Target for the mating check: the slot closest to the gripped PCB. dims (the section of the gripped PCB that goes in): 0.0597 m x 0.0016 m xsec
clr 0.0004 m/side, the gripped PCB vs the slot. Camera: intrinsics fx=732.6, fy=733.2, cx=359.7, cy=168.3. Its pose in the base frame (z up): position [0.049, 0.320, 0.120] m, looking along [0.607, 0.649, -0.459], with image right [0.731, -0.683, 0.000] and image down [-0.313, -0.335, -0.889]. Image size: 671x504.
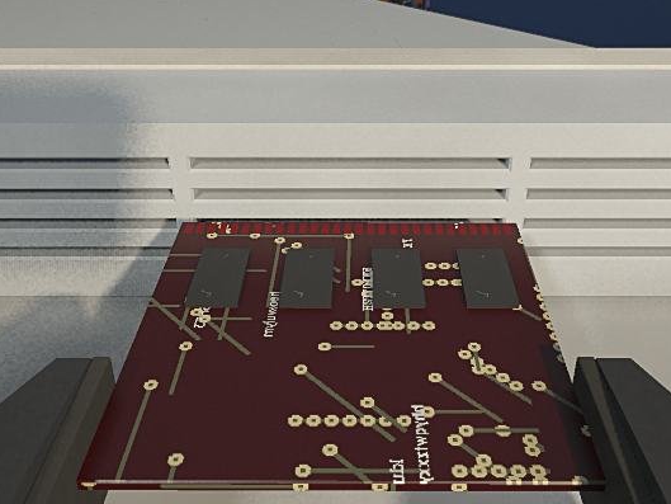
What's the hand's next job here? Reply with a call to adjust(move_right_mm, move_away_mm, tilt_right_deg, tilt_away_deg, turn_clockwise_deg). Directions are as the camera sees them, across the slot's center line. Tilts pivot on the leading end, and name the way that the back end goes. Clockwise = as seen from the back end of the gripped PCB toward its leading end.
adjust(-0.1, 0.1, 0, 0, 0)
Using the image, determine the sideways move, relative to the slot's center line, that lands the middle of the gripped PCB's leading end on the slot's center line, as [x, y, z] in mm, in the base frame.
[0.0, 0.0, -0.1]
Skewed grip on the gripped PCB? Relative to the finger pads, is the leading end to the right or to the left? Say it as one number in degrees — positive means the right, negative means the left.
0
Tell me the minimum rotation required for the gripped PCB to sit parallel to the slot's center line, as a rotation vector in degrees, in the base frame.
[0, 0, 0]
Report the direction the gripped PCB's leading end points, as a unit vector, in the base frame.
[0.69, 0.73, 0.01]
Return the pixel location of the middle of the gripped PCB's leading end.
[349, 225]
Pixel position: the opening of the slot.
[349, 195]
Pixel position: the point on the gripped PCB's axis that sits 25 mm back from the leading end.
[346, 315]
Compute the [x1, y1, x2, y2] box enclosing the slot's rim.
[194, 190, 505, 200]
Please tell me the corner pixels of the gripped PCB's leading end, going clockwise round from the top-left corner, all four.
[187, 221], [510, 222], [509, 229], [188, 229]
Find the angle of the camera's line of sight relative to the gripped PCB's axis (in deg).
32
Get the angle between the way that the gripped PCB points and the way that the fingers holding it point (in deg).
1
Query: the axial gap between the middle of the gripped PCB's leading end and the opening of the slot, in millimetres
11
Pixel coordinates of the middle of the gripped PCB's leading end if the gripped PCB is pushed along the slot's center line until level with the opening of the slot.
[350, 195]
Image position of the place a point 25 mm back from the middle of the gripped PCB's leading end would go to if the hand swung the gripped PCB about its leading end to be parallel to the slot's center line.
[347, 314]
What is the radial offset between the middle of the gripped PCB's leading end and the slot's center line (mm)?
0
